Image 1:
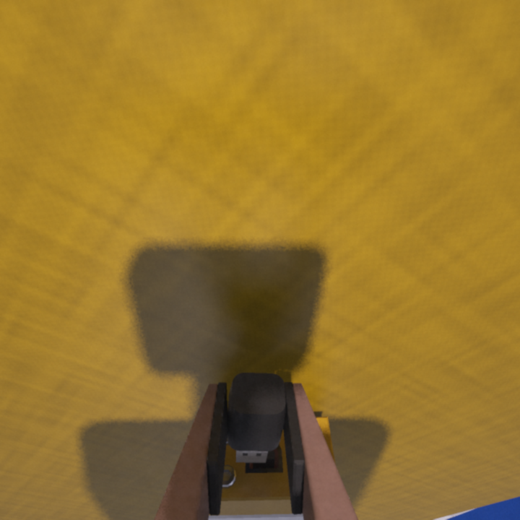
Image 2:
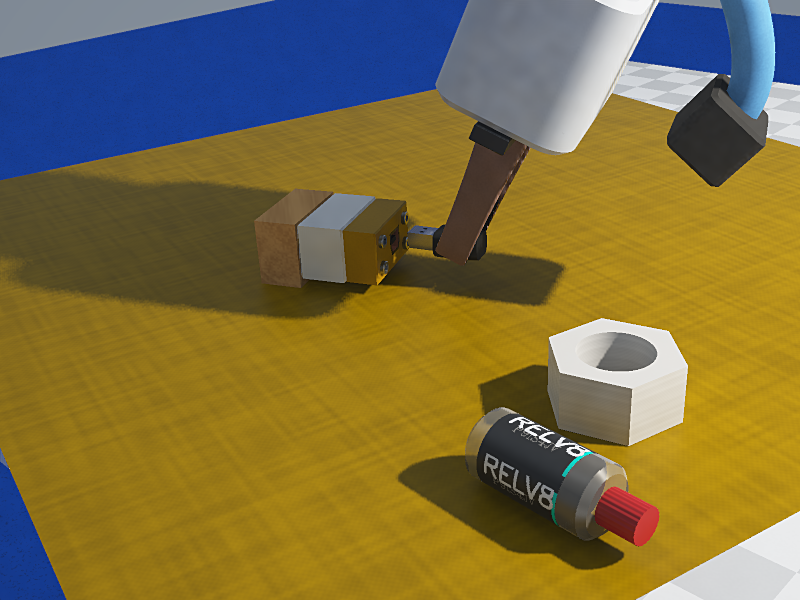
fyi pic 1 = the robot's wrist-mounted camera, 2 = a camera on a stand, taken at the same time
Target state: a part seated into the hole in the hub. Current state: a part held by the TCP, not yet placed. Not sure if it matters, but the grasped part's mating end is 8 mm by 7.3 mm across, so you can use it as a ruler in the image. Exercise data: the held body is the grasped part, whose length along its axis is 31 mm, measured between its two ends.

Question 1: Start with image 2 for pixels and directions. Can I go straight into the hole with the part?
No. Swing the part's tail end 4° away from the viewer, pivoting on its tip. Move the part 0.0022 m toward the bottom of the picture and 0.0031 m toward the viewer. Then push it straight in.
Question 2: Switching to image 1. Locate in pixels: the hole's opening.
x=263, y=454
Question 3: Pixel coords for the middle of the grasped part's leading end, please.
x=250, y=448
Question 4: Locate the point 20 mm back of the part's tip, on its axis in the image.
x=255, y=415
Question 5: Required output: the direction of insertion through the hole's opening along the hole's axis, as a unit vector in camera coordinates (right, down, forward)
[0.00, 0.75, 0.66]
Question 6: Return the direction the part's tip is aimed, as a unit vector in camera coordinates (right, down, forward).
[-0.07, 0.75, 0.66]
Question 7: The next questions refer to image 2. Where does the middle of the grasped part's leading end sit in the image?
x=411, y=236
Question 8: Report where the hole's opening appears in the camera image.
x=394, y=240
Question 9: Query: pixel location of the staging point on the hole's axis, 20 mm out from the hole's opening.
x=441, y=245
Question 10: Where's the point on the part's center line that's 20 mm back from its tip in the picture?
x=456, y=242
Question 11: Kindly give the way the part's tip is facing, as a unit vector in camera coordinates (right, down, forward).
[-0.91, -0.14, 0.39]
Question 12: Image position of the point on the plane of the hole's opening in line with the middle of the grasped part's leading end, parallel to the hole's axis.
x=397, y=235
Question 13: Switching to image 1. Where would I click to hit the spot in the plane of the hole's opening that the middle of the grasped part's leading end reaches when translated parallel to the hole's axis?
x=251, y=456
